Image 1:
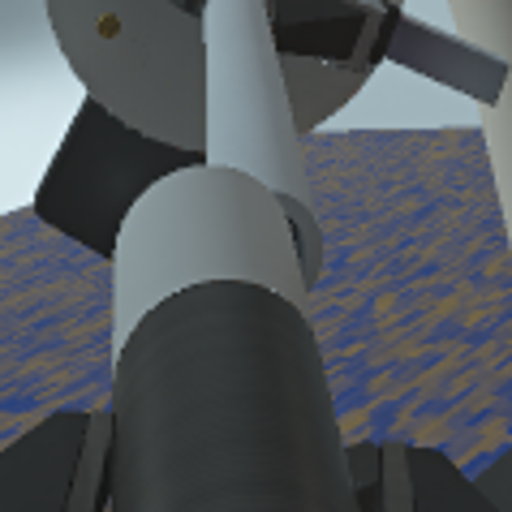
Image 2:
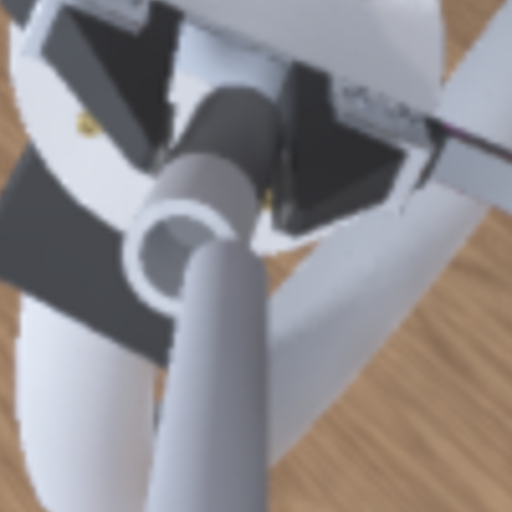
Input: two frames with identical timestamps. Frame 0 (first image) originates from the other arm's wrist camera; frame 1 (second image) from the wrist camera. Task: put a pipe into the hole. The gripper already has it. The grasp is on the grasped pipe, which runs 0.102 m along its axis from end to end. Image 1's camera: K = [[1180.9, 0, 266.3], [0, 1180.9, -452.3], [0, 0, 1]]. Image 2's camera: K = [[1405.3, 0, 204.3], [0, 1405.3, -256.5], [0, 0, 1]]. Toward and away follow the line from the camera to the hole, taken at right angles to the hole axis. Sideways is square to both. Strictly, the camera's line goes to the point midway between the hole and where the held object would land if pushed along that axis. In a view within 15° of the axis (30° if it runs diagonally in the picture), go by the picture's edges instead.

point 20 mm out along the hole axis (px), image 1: [191, 138]

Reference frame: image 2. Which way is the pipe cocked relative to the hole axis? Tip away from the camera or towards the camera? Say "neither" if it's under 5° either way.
away

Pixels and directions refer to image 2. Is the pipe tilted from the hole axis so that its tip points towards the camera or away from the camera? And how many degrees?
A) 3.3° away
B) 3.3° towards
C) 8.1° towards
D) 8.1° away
D
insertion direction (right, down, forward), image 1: [0.12, -0.01, -0.99]

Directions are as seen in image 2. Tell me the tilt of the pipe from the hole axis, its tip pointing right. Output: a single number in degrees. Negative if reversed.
-4.6

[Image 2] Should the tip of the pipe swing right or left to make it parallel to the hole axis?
right
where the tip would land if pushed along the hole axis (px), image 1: [272, 279]
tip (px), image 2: [226, 280]
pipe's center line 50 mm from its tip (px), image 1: [245, 87]
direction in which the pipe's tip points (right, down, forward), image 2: [0.04, 0.04, 1.00]
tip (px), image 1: [266, 252]
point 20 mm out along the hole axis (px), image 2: [148, 336]
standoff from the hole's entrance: 3.9 mm
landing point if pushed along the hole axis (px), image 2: [231, 266]
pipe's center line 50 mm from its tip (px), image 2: [209, 485]
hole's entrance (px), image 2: [181, 258]
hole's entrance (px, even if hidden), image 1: [204, 254]
